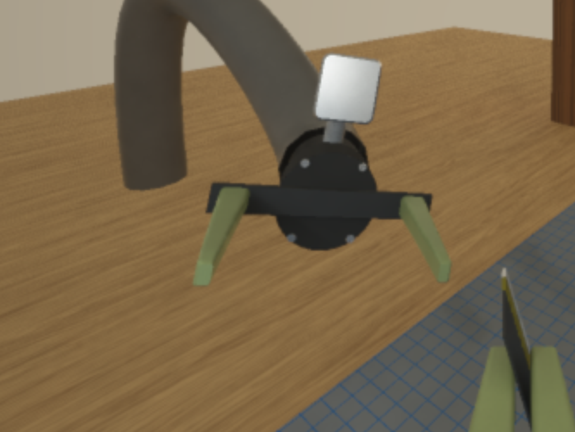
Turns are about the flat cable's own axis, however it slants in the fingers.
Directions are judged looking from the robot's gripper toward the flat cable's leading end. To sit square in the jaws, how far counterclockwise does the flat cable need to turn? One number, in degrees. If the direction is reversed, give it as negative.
-16.5
